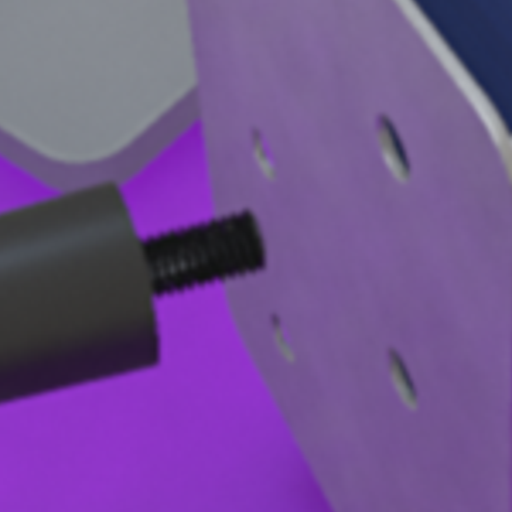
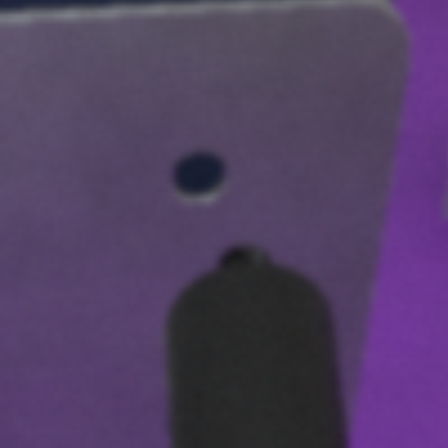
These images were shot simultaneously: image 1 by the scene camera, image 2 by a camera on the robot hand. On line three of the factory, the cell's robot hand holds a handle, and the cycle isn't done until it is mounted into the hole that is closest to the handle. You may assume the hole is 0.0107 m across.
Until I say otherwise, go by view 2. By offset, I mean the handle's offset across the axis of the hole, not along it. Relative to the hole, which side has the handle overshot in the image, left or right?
Right
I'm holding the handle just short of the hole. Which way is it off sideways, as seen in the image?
Right.
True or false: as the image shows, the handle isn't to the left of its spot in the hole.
True
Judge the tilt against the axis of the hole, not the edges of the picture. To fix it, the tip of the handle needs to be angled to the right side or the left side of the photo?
It needs to be angled to the left side.
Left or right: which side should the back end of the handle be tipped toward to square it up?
Right
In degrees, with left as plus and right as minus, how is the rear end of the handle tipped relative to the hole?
+4°
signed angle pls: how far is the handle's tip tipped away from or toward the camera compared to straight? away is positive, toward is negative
+5°
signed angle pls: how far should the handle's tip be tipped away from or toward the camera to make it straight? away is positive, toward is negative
-5°
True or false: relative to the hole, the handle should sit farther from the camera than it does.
False
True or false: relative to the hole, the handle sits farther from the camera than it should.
True
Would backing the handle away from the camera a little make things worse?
Yes
